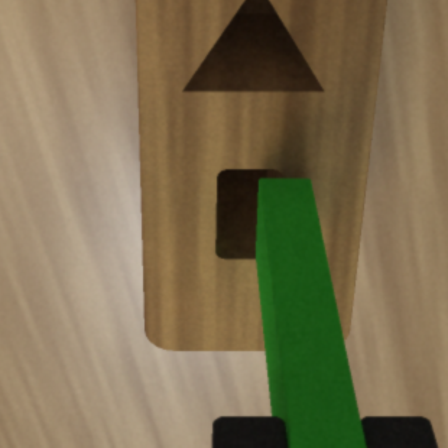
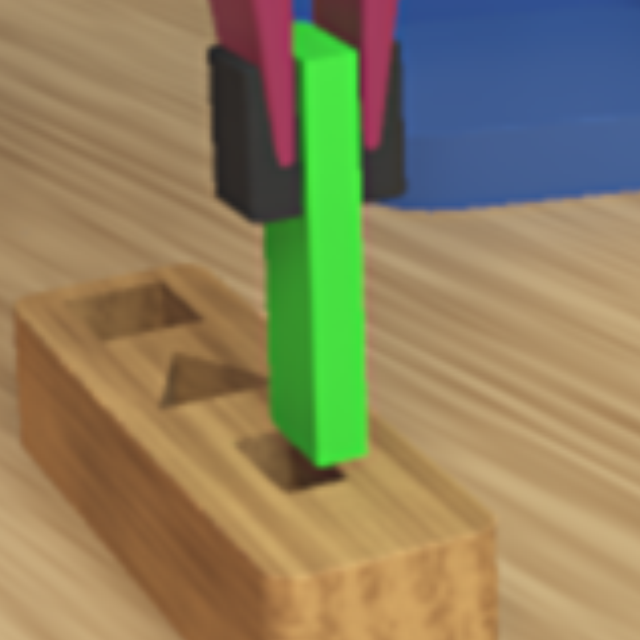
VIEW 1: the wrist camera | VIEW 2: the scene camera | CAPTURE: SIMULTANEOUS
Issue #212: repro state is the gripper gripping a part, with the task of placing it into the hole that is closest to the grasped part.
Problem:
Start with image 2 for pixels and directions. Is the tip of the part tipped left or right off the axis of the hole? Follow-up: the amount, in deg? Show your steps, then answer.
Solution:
Tip at (318, 437)
50 mm back along its center line: (309, 160)
If it were straight, that would be at (309, 160)
The difference has a component of 0.0 px left
At about 6.08 px/mm, that's 0.0 / 6.08 = 0.0 mm
Its tail end leans asin(0.0 / 50) = 0° that way
=> 0°

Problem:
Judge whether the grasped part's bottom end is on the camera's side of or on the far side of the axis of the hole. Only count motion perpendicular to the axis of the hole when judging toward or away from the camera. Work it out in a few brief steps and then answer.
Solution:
Image 2: tip at (318, 437), hole at (289, 460)
Image 1: tip at (282, 219), hole at (248, 215)
Let g be the gap along the axis, d the offset away from image 2's camera, and s the offset to the right in image 2
s ≈ 5.0 mm
In image 2 it looks 3.6 mm out along the axis: 0.89 g + 0.45 d = 3.6
In image 1 it looks 1.1 mm out along the axis: 0.68 g - 0.63 d + 0.38 s = 1.1
Solving: g = 2.2 mm, d = 3.6 mm
=> Far side

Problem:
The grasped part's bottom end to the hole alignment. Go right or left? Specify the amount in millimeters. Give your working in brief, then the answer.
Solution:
Tip at (318, 437), hole at (289, 460)
Gap along the axis ≈ 2.2 mm
Pushed straight in, it lands at (318, 449)
Its miss has a component of 29.8 px right
Scale that way ≈ 5.93 px/mm
Offset = 29.8 / 5.93 = 5.0 mm
=> 5.0 mm left
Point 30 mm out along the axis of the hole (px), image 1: (262, 358)
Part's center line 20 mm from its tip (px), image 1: (296, 309)
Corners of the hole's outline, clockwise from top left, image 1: (217, 169), (283, 169), (277, 259), (215, 259)
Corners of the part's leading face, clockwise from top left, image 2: (269, 421), (318, 409), (368, 454), (318, 466)
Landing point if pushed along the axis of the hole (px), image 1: (281, 210)

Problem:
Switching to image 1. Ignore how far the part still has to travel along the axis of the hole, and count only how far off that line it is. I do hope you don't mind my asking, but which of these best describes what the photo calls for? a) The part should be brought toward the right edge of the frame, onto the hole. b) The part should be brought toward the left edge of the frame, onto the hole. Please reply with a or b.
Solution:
b

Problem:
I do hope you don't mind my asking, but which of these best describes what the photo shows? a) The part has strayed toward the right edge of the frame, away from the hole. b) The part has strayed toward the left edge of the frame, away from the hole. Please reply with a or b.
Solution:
a
